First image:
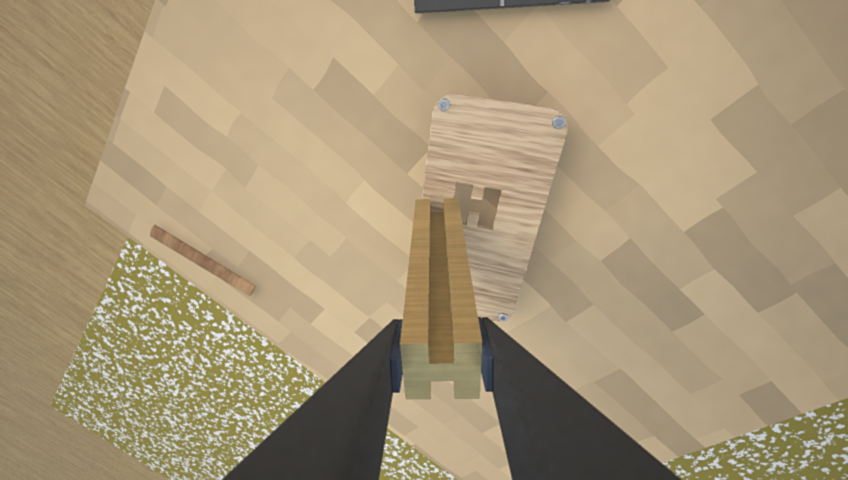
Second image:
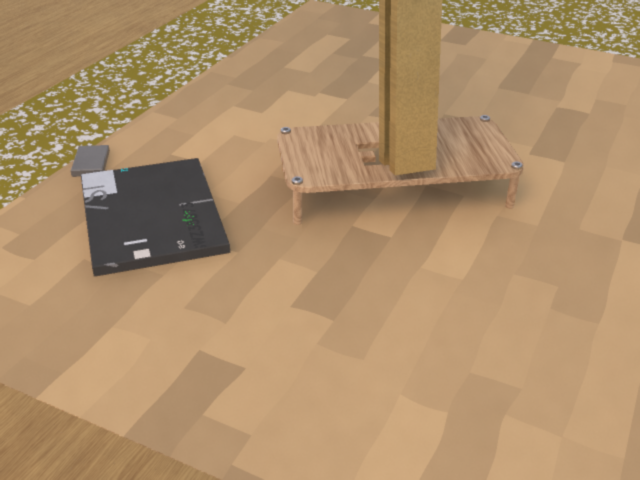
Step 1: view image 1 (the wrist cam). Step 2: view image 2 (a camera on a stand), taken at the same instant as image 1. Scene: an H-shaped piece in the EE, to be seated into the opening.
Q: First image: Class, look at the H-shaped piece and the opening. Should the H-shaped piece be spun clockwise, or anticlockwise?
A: clockwise
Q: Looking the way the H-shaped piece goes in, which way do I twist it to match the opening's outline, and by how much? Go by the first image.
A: Clockwise, 9°
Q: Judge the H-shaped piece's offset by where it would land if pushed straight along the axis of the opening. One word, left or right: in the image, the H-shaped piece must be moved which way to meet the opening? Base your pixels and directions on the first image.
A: right
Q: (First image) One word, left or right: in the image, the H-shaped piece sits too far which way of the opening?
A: left
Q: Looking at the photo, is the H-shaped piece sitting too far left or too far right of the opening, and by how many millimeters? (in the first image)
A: Too far left, 19 mm
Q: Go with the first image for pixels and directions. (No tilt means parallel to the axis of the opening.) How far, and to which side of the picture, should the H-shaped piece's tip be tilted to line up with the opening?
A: 10° to the right
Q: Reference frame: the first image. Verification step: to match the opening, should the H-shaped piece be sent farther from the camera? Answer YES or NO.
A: NO
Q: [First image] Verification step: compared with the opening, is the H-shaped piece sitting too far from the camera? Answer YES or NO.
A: YES
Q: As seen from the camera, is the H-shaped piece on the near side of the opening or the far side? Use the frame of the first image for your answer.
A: far
